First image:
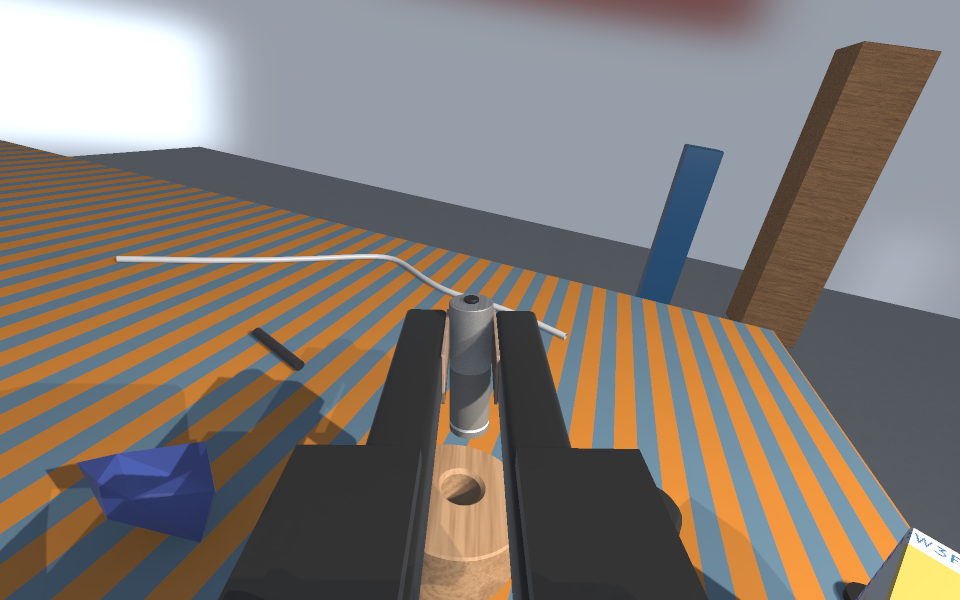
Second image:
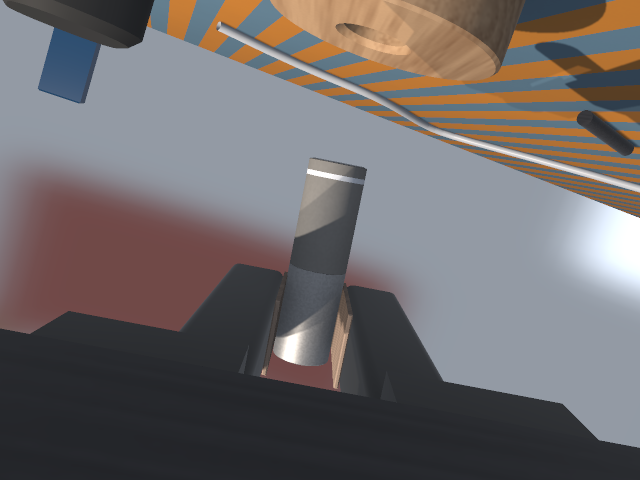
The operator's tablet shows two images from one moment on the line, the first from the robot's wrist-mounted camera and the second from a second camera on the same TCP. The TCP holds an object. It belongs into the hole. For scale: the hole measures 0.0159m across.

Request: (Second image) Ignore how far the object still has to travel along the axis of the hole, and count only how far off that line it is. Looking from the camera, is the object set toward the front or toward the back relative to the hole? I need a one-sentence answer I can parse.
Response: It is set toward the front.

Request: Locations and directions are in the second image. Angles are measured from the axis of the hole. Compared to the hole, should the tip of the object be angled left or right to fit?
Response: Right.

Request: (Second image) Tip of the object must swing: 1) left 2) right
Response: 2

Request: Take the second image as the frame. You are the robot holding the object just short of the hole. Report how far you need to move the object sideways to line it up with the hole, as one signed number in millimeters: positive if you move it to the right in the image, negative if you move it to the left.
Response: -1.7 mm
